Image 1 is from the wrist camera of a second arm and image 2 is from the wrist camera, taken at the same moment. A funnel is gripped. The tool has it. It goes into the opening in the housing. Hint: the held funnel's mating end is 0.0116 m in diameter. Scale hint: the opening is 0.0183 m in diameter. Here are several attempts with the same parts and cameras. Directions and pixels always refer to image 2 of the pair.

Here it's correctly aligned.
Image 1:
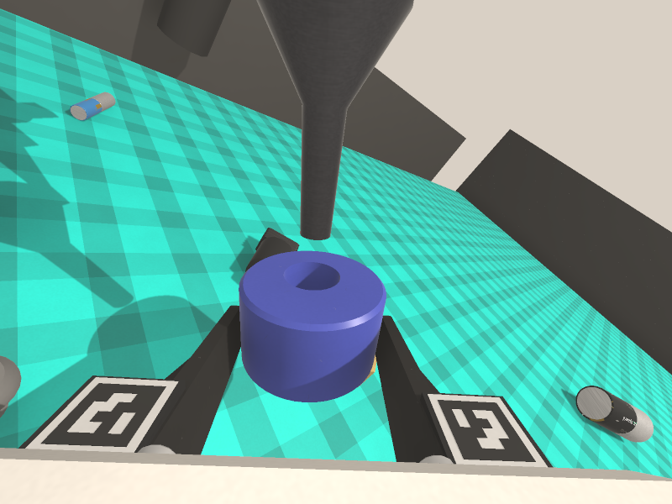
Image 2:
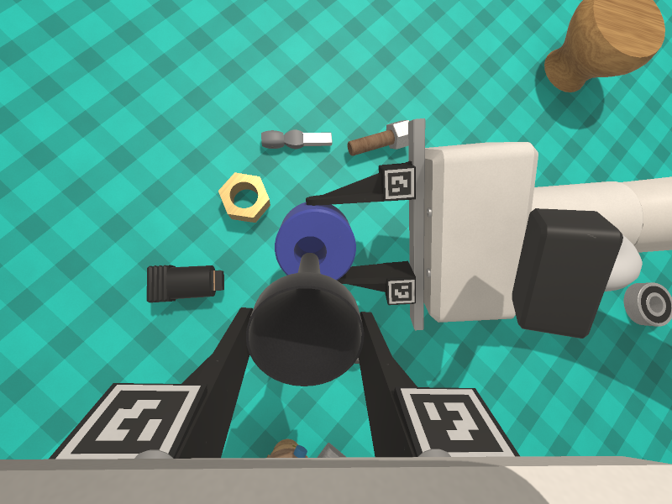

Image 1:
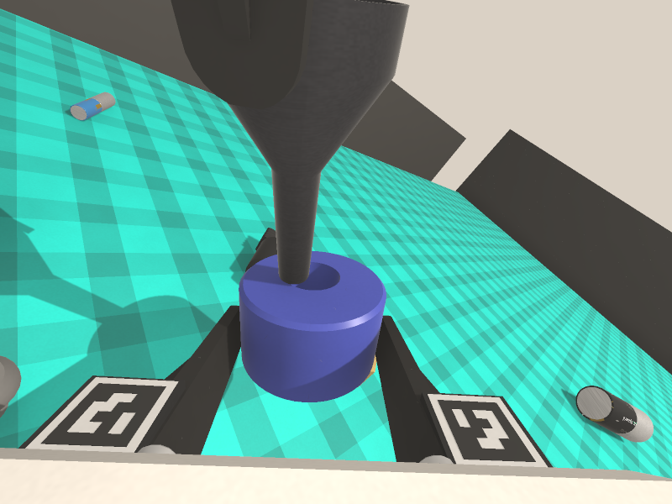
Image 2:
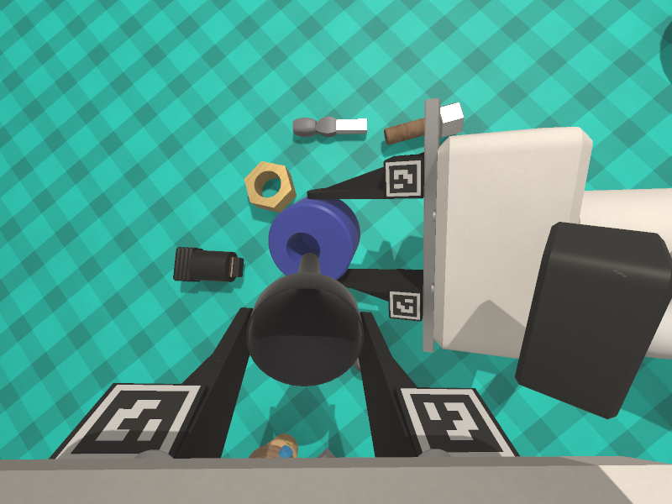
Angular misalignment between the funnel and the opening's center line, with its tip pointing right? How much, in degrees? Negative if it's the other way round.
-16
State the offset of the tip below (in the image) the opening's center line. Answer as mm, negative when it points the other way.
5
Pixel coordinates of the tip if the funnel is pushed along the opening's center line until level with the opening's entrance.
(311, 259)

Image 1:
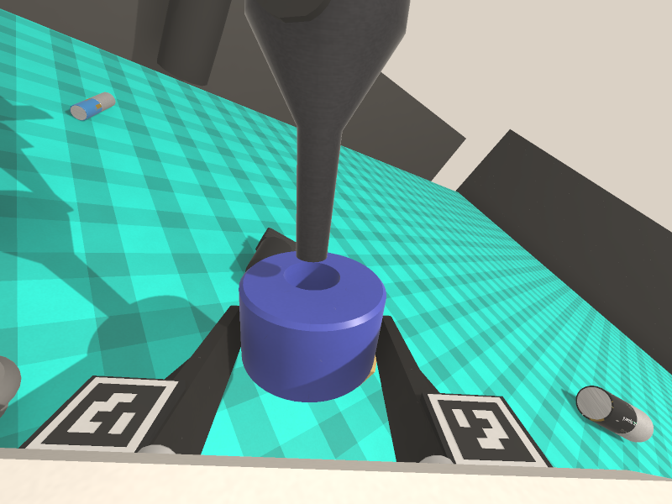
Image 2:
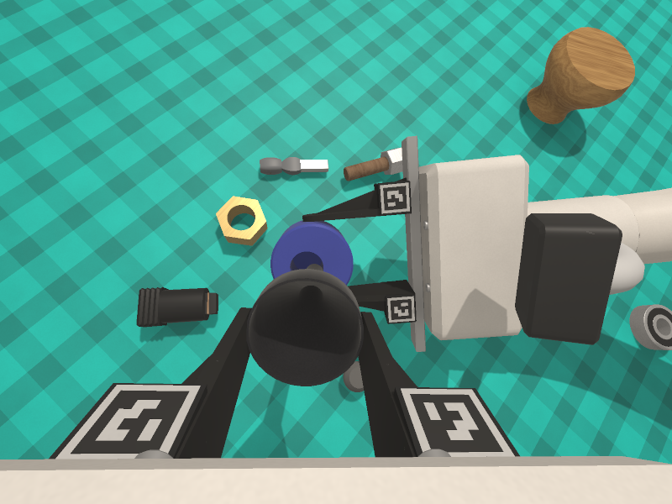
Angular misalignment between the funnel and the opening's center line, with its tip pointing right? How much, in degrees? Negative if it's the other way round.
3
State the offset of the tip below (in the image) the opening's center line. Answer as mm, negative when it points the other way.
0
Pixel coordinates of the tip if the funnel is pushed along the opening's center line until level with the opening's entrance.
(314, 268)

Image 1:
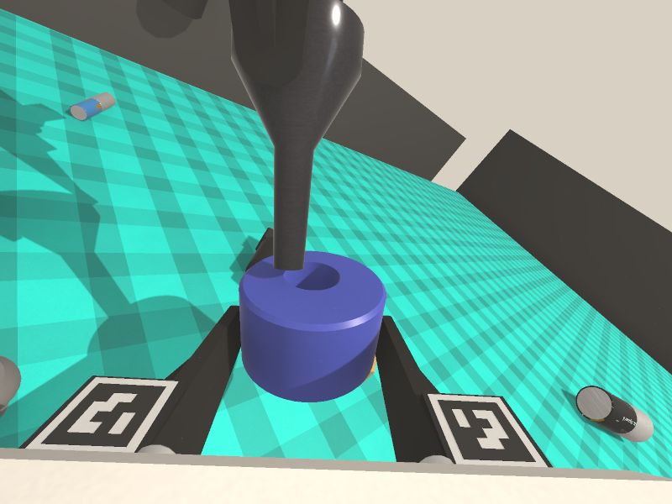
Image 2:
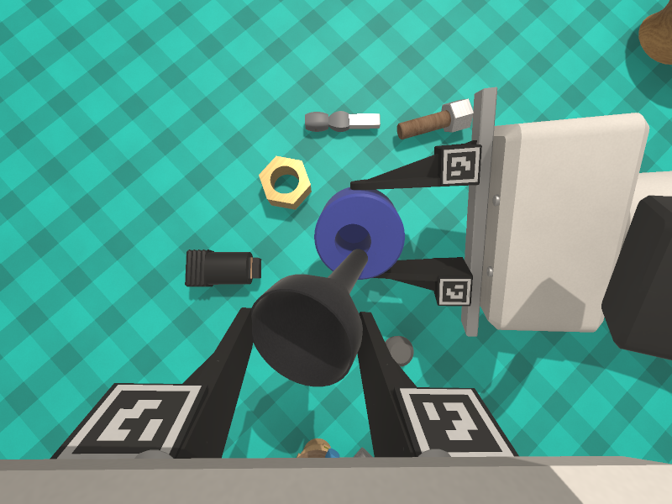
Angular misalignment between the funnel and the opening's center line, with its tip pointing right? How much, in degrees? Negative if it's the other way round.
16
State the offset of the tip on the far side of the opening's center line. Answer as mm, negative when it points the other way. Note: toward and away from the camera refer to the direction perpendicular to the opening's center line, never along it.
7
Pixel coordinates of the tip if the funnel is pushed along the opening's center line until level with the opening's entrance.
(359, 255)

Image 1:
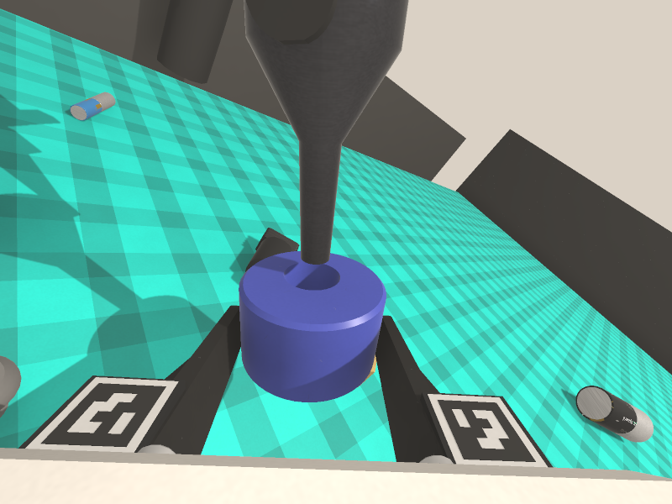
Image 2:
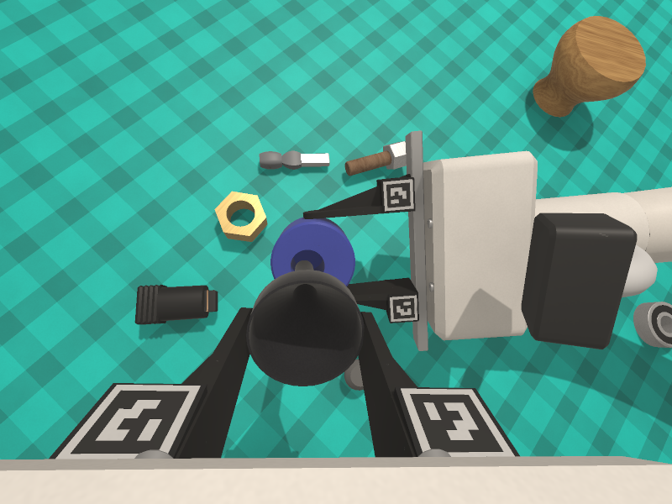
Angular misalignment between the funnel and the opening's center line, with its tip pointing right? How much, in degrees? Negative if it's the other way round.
-3
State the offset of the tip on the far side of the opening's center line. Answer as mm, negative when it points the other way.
0
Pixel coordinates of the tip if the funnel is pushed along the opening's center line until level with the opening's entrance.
(304, 265)

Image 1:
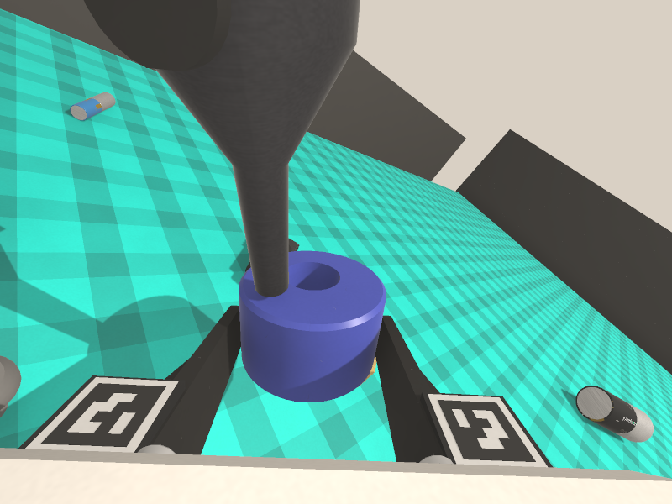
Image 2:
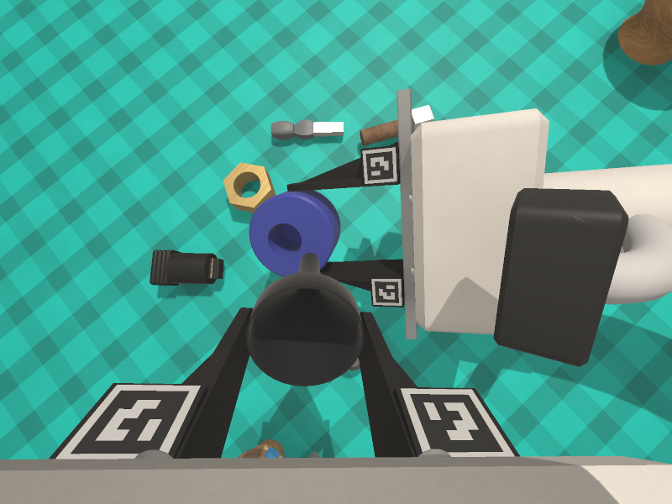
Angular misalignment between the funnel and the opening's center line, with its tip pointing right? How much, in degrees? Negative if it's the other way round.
-12
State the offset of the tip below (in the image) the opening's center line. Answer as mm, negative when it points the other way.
10
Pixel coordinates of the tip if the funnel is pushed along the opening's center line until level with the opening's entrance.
(311, 259)
